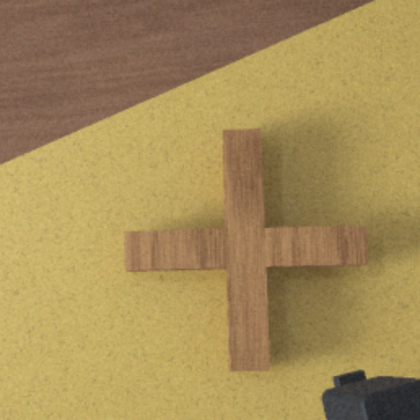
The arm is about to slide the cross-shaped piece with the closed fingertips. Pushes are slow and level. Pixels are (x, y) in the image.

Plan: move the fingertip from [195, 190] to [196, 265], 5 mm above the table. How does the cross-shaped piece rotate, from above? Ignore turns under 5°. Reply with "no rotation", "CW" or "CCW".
CCW
